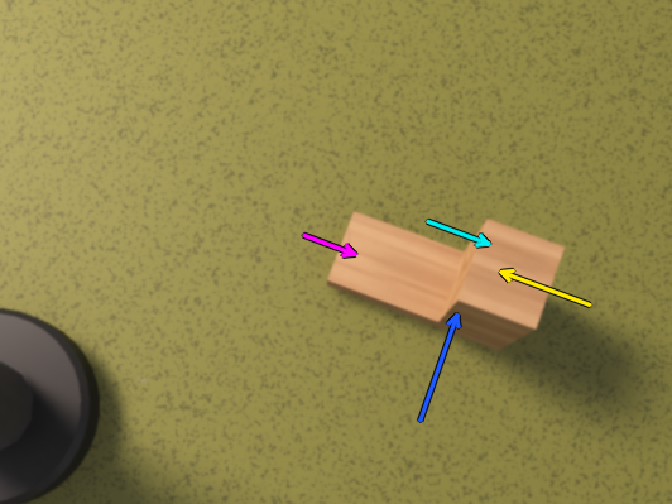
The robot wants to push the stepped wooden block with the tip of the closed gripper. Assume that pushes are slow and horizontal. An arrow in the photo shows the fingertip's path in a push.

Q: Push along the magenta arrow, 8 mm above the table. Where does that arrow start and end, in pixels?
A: From (304, 235) to (354, 254)

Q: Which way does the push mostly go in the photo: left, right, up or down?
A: right

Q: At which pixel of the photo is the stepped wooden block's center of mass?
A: (467, 284)

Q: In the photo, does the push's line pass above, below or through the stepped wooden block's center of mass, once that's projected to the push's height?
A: Through it

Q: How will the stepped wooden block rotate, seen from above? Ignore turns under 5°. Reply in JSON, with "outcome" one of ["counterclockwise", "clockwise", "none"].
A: {"outcome": "none"}
